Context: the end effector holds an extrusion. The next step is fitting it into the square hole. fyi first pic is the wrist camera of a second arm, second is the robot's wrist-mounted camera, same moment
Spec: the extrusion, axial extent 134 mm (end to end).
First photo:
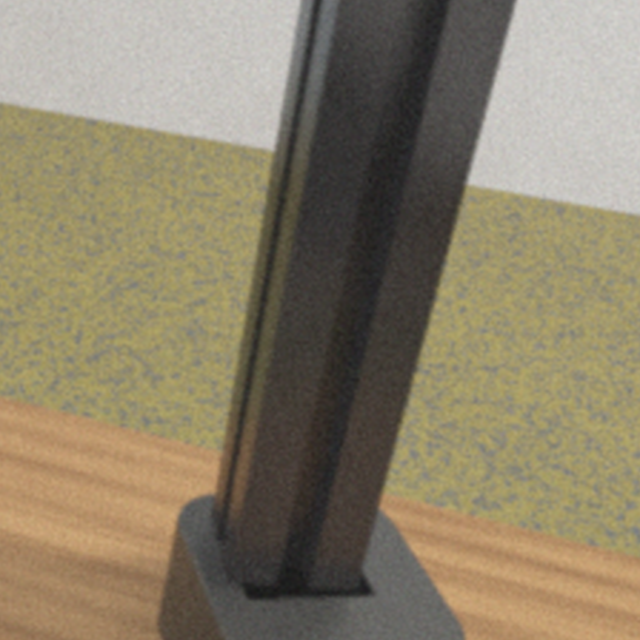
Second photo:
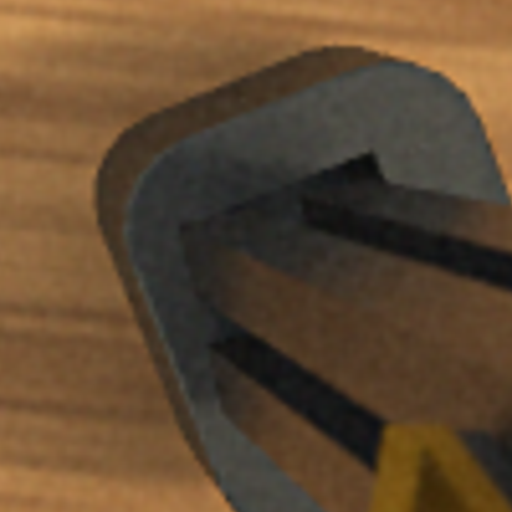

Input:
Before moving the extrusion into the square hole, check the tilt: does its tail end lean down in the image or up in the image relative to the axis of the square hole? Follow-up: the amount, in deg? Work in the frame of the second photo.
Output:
5.1 degrees up
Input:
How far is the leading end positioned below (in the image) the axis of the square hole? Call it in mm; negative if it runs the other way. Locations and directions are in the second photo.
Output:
1.1
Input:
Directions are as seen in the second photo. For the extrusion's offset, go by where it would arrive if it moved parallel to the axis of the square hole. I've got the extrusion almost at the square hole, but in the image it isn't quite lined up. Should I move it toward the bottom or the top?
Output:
top
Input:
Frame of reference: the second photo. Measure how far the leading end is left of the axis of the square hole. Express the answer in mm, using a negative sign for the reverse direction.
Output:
1.9
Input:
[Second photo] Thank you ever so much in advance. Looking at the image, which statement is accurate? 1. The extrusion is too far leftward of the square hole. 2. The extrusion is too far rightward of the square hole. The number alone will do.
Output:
1
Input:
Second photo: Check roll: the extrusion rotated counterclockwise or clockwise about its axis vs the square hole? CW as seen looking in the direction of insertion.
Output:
Clockwise
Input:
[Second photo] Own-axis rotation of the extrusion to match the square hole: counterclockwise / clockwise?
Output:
Counterclockwise
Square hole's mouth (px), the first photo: [290, 556]
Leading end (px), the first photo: [280, 551]
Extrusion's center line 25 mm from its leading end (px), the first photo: [311, 408]
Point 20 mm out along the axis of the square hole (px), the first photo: [321, 451]
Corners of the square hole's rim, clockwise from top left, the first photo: [210, 519], [330, 516], [377, 596], [247, 600]
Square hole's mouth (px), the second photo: [312, 283]
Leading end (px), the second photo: [296, 296]
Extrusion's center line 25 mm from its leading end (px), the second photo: [344, 321]
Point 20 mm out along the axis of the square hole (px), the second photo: [360, 320]
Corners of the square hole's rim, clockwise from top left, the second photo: [178, 228], [373, 149], [446, 338], [252, 415]
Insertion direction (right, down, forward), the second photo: [0.03, -0.14, 0.99]
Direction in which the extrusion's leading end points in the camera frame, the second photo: [0.07, -0.05, 1.00]
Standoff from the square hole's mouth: 1.3 mm
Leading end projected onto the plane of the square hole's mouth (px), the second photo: [293, 294]
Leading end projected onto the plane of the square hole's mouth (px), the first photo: [278, 557]
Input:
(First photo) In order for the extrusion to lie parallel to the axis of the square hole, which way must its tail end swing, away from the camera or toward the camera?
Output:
Toward
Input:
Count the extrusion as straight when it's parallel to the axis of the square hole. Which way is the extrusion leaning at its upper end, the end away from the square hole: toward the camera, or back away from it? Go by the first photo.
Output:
Back away from it
